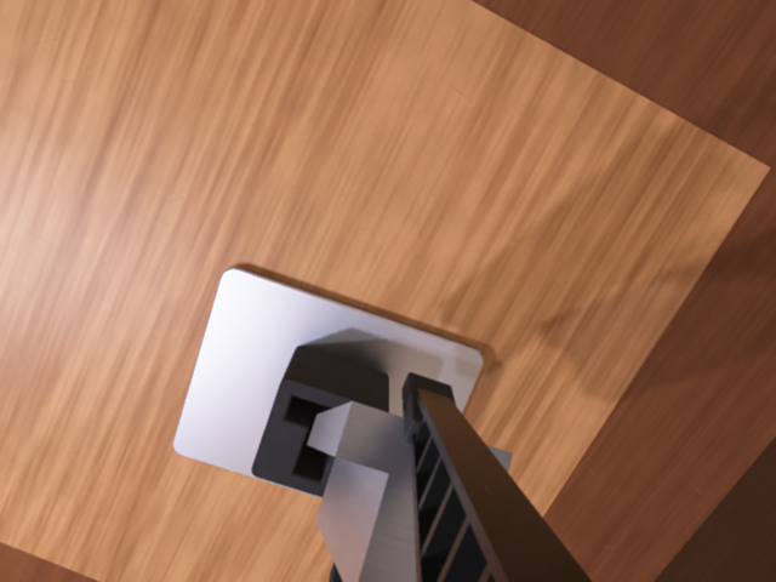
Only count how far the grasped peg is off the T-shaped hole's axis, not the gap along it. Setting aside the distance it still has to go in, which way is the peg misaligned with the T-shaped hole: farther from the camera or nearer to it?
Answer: Nearer
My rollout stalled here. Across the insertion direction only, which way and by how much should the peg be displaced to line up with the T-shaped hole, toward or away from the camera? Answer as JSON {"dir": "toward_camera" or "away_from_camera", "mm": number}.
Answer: {"dir": "away_from_camera", "mm": 12.9}
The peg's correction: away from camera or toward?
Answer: Away from the camera.
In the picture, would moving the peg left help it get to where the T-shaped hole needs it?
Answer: Yes
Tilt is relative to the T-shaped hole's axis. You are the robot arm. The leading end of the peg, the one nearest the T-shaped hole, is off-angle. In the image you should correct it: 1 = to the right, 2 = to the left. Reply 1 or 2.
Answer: 1
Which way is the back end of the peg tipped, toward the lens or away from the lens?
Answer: Toward the lens
